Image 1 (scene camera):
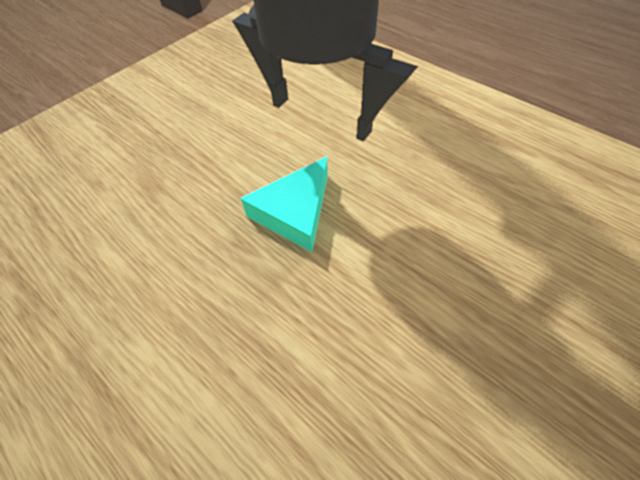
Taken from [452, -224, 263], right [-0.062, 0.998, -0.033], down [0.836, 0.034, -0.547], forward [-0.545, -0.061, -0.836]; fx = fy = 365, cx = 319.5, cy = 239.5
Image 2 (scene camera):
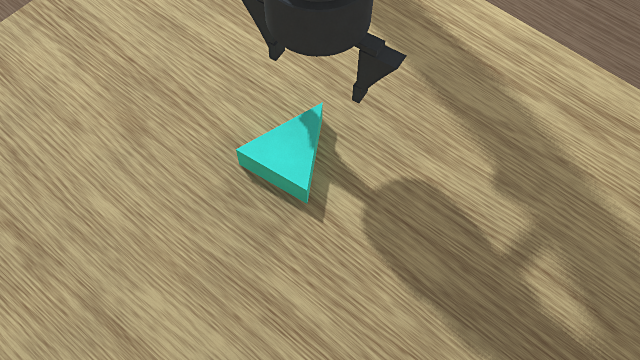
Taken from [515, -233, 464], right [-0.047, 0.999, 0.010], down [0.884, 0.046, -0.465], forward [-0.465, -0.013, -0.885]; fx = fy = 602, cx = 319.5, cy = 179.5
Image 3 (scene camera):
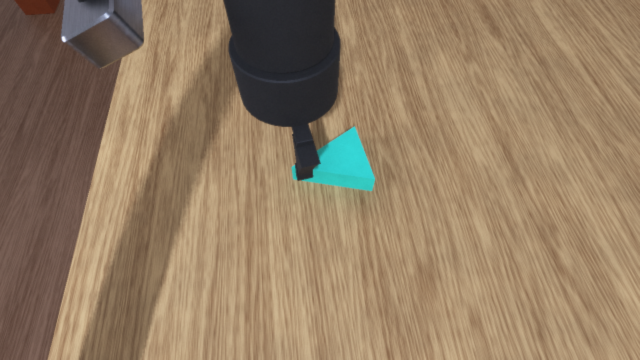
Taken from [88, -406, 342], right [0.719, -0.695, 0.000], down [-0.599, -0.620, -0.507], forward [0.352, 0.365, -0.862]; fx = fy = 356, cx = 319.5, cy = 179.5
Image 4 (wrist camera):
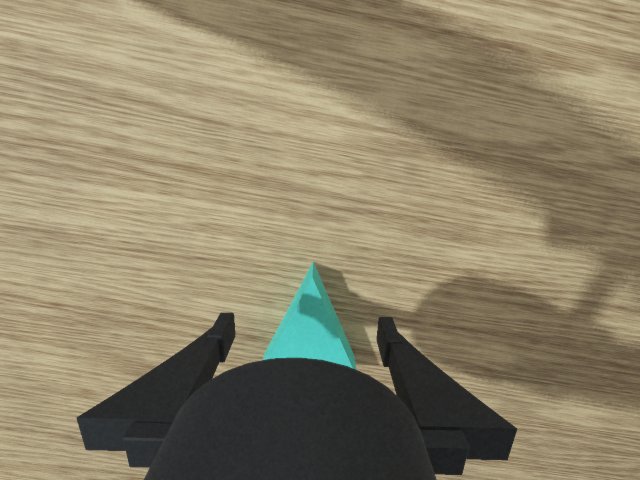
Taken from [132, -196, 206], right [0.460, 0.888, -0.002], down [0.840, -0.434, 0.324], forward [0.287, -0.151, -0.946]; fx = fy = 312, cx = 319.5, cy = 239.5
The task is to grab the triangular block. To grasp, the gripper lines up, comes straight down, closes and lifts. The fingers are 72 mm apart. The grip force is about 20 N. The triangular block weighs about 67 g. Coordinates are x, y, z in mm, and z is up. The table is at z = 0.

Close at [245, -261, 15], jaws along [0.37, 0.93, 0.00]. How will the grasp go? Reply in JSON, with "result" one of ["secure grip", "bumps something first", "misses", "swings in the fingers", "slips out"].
{"result": "secure grip"}
